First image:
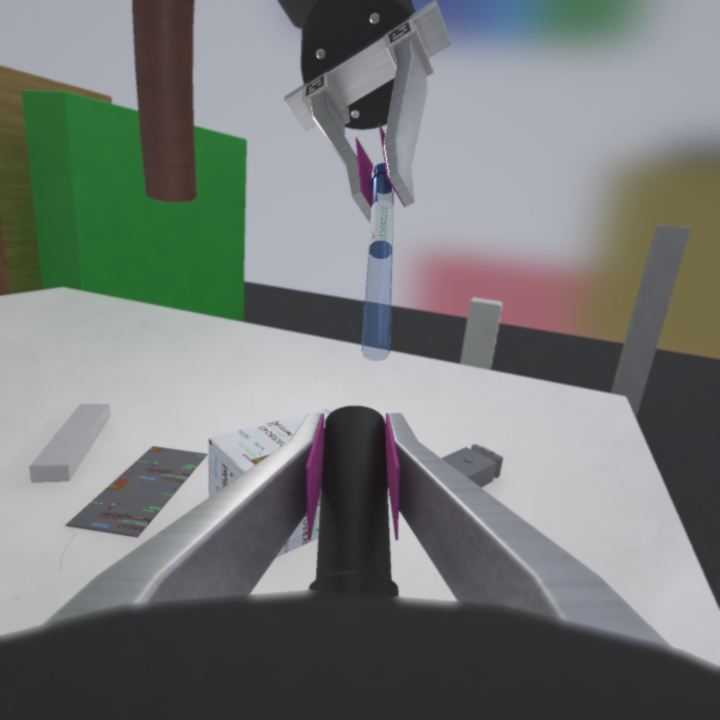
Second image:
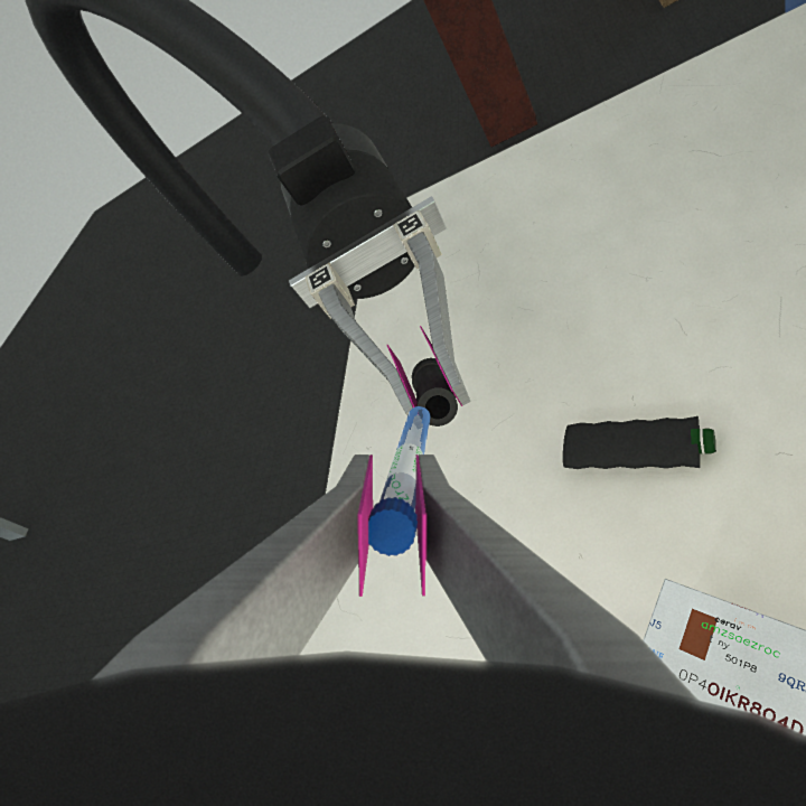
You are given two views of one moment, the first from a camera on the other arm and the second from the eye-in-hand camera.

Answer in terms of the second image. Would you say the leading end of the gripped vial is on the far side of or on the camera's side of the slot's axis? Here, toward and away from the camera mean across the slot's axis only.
Camera's side

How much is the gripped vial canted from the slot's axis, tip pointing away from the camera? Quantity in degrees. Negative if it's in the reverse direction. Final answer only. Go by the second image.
4
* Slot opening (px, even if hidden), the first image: (355, 423)
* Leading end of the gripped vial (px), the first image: (375, 353)
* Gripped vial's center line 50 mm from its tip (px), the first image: (380, 251)
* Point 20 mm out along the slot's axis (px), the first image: (355, 374)
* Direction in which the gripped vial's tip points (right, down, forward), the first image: [-0.06, 0.79, -0.61]
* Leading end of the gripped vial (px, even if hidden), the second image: (419, 416)
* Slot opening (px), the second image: (437, 407)
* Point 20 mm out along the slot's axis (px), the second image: (440, 421)
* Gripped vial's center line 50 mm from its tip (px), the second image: (409, 456)
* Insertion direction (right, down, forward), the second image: [-0.01, -0.28, 0.96]
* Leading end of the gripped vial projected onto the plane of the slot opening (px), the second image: (417, 400)
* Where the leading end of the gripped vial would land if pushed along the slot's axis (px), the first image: (377, 409)
